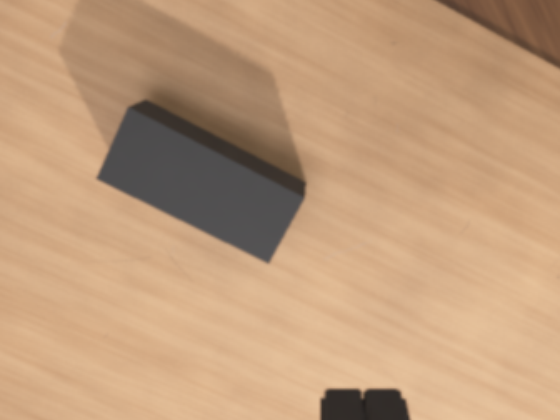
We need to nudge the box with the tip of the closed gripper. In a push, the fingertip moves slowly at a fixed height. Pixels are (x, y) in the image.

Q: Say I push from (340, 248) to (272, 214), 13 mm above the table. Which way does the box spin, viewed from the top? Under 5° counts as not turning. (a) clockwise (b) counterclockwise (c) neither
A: c
